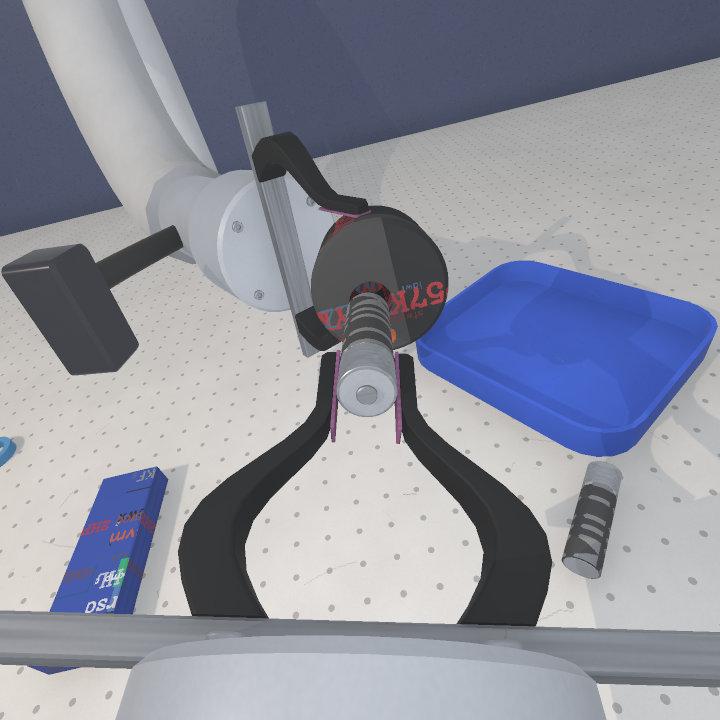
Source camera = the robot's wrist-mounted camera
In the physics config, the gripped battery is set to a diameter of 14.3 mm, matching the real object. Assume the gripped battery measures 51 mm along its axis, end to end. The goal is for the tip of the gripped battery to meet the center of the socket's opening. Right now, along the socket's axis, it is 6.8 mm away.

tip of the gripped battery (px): (367, 312)
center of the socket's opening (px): (370, 302)
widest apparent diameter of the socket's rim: 44 px
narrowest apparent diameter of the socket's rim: 41 px
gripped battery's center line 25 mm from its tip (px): (367, 345)
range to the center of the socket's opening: 14.8 cm
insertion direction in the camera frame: [-0.02, -0.44, 0.90]
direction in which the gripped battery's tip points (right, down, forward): [0.02, -0.48, 0.88]
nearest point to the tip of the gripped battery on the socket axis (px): (371, 309)
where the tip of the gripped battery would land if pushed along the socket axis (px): (367, 305)
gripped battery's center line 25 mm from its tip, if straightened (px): (370, 342)

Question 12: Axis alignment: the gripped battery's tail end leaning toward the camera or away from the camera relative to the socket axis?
away

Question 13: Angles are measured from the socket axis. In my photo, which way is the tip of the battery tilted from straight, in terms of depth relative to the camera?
Toward the camera

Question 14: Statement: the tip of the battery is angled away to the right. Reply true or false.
true

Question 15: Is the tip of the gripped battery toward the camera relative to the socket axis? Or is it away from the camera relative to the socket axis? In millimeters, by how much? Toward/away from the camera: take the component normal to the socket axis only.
1 mm away
